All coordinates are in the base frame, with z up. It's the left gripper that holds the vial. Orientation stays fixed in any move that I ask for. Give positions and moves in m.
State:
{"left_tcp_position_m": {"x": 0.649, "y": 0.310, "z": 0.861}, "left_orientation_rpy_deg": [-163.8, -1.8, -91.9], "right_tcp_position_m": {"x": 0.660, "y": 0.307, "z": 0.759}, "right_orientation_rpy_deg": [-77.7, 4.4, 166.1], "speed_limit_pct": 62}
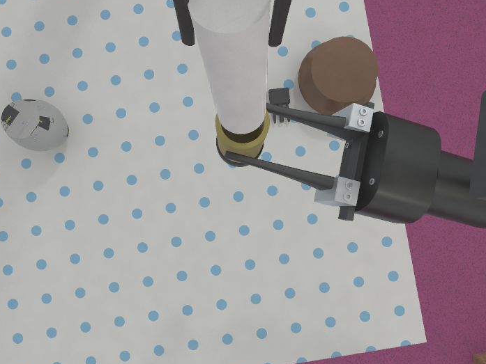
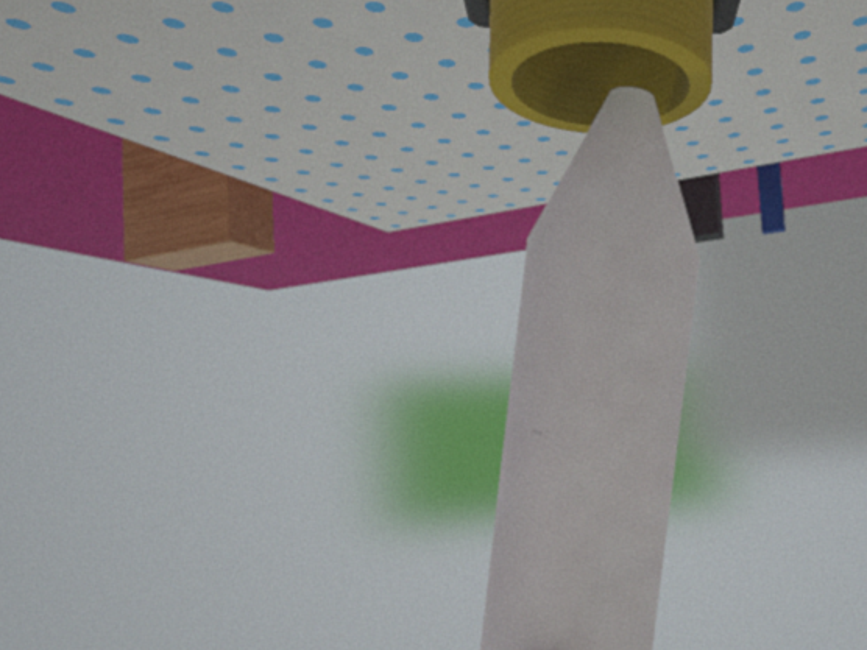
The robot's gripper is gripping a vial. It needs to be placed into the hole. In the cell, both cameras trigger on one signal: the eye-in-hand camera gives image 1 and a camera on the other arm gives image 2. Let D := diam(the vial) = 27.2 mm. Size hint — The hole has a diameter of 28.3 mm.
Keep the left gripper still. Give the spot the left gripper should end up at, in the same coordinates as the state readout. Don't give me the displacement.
{"x": 0.649, "y": 0.310, "z": 0.861}
